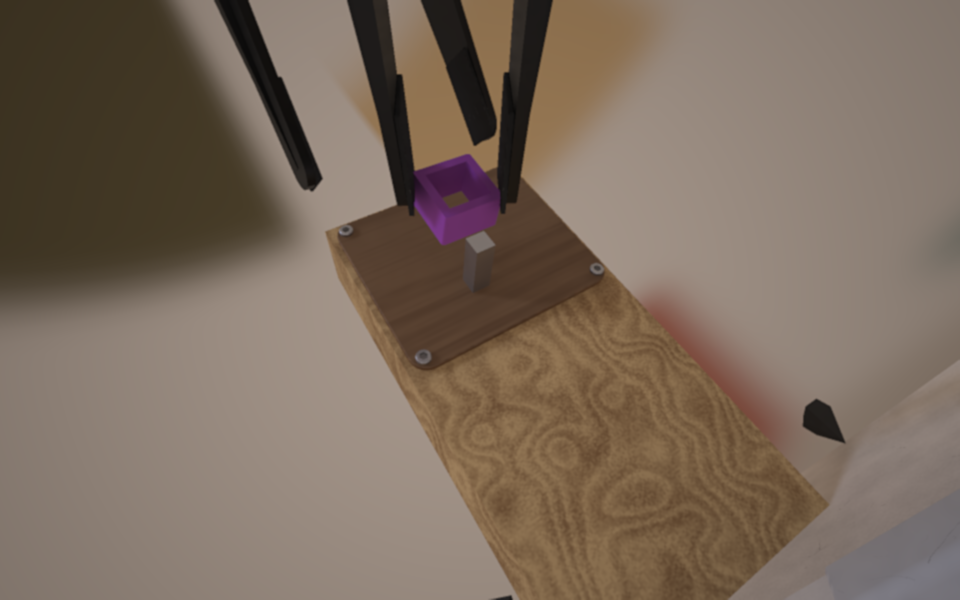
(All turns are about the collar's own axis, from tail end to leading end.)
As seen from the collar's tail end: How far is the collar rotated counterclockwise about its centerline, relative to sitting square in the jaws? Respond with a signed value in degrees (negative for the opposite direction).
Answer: 30
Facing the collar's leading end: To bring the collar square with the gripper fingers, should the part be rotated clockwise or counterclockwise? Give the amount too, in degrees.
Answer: counterclockwise, 30°
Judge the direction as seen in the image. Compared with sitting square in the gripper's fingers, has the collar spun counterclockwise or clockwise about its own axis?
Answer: counterclockwise
